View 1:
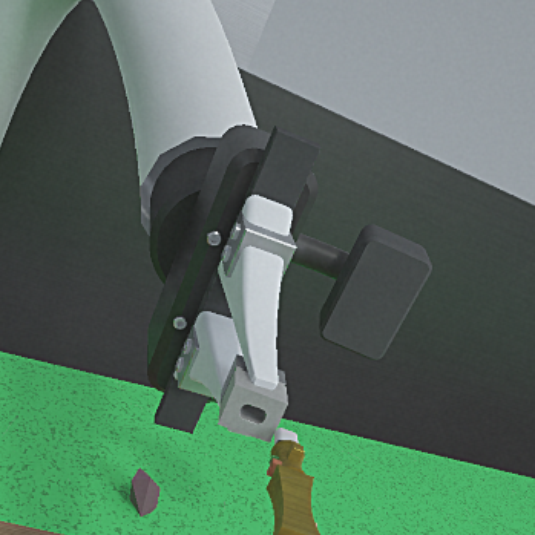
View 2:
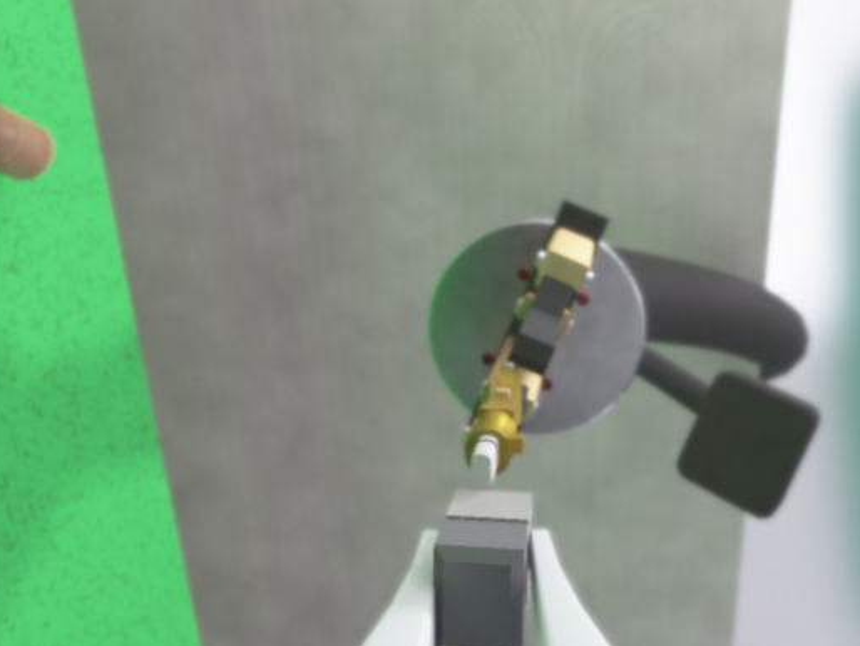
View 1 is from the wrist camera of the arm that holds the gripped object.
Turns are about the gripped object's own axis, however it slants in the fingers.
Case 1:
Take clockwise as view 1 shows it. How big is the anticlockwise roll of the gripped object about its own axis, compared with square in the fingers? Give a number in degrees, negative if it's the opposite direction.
-22

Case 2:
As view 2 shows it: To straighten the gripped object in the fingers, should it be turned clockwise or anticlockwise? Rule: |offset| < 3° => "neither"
Clockwise
